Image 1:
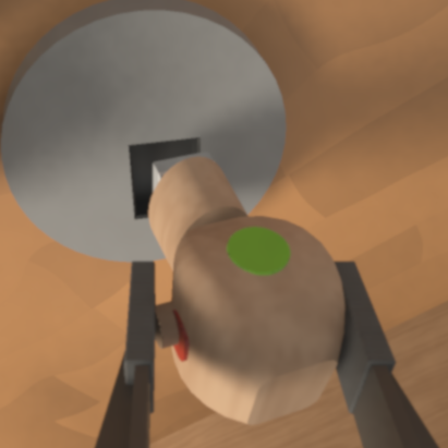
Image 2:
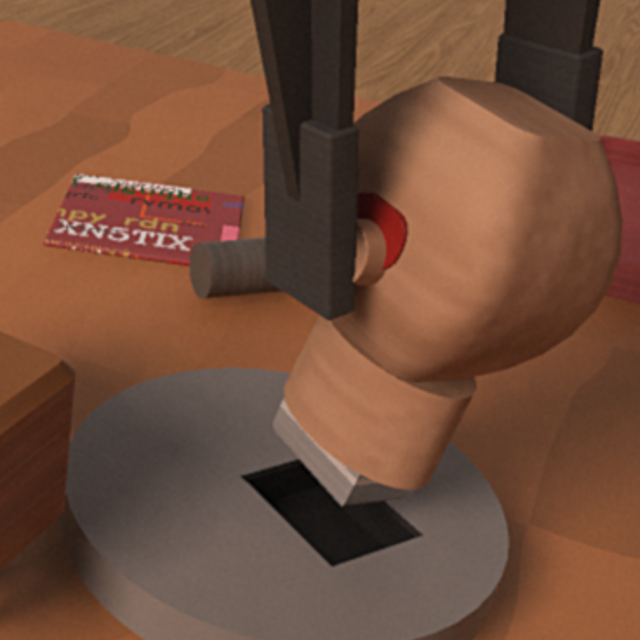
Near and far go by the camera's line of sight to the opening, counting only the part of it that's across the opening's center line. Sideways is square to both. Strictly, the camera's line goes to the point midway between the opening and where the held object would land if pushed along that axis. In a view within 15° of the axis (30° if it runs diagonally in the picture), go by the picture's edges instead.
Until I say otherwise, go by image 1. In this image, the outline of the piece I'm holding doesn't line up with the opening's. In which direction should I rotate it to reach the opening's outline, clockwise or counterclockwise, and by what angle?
Counterclockwise, 2°.
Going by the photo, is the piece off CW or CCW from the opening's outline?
It's off 2° CW.
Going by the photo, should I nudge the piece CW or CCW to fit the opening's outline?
Nudge it 2° CCW.
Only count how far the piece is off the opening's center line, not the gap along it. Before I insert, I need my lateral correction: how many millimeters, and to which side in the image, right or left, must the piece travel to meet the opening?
3.1 mm, left
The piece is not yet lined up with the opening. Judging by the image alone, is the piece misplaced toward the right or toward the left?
Toward the right
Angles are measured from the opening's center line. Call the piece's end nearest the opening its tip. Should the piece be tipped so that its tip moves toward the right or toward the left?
Its tip should move toward the right.
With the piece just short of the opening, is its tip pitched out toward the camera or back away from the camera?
Out toward the camera
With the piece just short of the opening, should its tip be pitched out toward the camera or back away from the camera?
Back away from the camera
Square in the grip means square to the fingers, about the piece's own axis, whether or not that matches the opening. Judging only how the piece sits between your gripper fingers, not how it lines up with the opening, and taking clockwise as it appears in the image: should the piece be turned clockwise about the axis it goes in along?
No
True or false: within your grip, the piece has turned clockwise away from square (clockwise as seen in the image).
True
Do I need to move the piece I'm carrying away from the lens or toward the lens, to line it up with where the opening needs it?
I need to move it away from the lens.
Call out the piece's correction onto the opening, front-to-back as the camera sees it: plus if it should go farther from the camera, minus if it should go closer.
+2.1 mm
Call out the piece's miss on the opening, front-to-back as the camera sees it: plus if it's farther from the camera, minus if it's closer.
-2.1 mm
